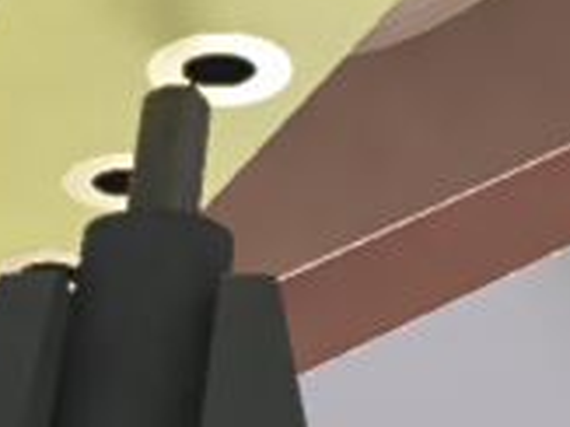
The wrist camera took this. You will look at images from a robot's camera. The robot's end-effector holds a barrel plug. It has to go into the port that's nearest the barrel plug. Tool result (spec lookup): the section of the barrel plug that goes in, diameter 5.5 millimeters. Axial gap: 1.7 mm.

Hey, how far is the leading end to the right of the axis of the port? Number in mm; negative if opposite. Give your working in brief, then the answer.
Leading end at (178, 93), port at (219, 70)
Gap along the axis ≈ 1.7 mm
Pushed straight in, it lands at (179, 73)
Its miss has a component of 39.5 px left
Scale that way ≈ 12.68 px/mm
Offset = 39.5 / 12.68 = 3.1 mm
So: -3.1
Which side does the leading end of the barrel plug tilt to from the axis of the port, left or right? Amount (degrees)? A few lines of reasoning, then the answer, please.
Leading end at (178, 93)
20 mm back along its center line: (141, 376)
If it were straight, that would be at (159, 374)
The difference has a component of 18.5 px left
At about 14.96 px/mm, that's 18.5 / 14.96 = 1.2 mm
Its tail end leans asin(1.2 / 20) = 3° that way, so its leading end points right
So: 3 deg right
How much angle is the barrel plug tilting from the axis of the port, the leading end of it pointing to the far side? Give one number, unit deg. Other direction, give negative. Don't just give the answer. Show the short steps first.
Leading end at (178, 93)
20 mm back along its center line: (141, 376)
If it were straight, that would be at (159, 374)
The difference has a component of 1.9 px to the far side
At about 5.13 px/mm, that's 1.9 / 5.13 = 0.4 mm
Its tail end leans asin(0.4 / 20) = 1° that way, so its leading end points to the near side
So: -1
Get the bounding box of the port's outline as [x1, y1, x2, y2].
[179, 50, 259, 89]
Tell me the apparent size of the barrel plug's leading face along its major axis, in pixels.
49
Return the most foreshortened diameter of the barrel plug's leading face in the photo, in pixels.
23
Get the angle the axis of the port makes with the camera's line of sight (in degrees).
62
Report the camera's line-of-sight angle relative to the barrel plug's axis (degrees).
64
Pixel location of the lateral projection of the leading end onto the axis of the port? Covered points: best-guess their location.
(218, 90)
